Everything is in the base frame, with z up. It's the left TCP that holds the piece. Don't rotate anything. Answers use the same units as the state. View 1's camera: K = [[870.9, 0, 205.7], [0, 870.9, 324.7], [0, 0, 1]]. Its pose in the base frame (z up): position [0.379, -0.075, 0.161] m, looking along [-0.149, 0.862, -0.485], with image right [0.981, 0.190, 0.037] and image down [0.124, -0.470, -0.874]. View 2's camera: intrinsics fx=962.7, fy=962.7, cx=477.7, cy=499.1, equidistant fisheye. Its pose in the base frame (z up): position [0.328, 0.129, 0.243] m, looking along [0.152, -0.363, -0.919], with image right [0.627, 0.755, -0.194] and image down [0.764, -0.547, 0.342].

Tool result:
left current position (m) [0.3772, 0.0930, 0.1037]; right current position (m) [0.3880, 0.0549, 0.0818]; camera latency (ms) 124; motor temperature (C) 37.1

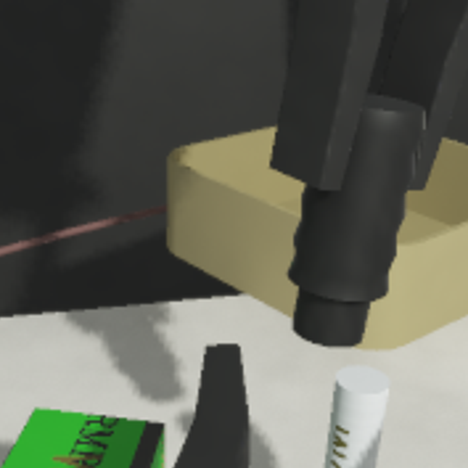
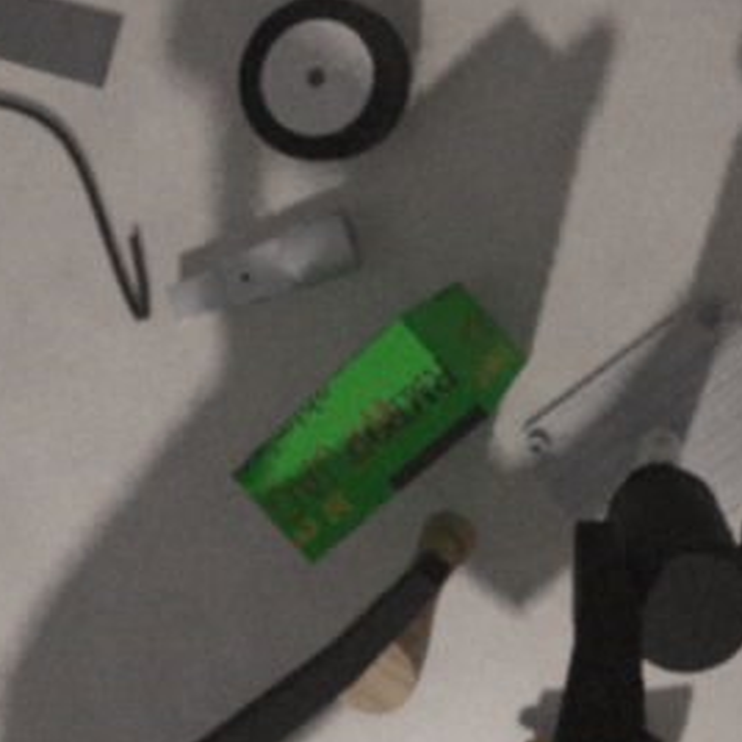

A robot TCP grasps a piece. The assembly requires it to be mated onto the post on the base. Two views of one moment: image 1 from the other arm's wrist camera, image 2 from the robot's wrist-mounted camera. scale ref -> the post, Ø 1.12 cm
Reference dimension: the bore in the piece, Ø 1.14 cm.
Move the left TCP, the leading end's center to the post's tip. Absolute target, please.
[0.3858, 0.0863, 0.0974]
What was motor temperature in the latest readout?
37.1 C
